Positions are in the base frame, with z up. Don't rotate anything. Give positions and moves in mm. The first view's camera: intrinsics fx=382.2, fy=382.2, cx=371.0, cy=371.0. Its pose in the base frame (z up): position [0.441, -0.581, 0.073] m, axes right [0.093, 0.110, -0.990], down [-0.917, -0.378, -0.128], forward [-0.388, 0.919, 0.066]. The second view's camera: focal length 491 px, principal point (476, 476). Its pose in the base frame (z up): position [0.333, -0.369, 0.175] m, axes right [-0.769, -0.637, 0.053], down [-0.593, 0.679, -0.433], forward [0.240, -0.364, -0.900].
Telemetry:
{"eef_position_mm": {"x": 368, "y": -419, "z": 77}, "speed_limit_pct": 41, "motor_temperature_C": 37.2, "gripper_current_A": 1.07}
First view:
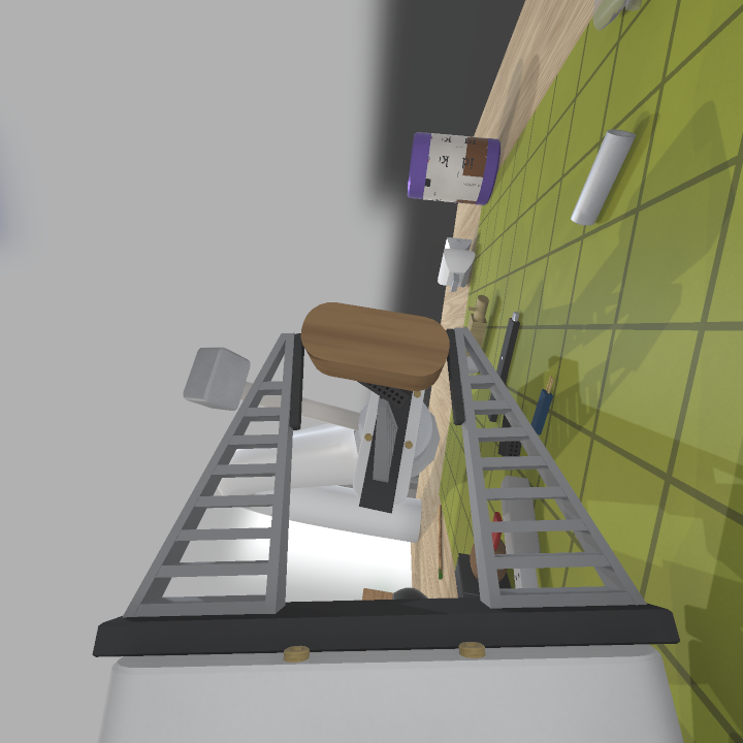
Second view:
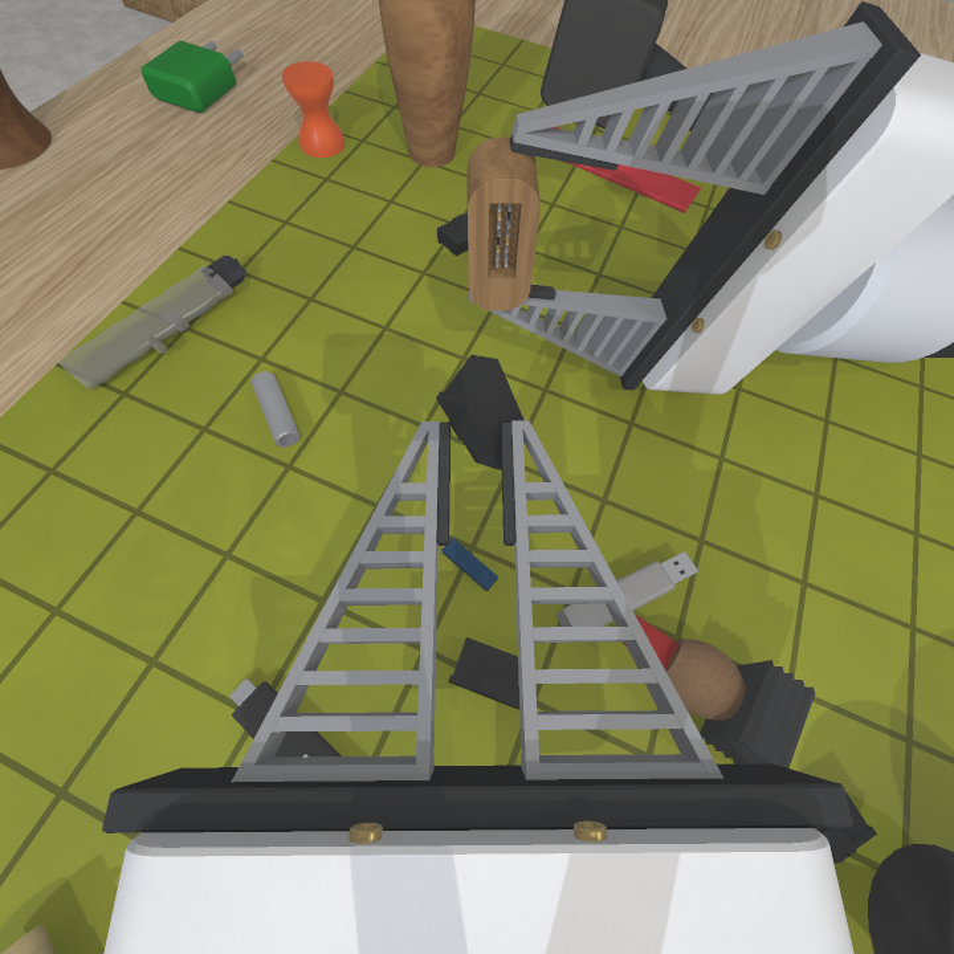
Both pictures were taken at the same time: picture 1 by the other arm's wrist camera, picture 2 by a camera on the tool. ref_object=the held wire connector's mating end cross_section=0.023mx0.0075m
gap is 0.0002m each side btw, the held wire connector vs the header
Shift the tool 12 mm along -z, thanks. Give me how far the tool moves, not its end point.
{"x": 0, "y": 0, "z": -12}
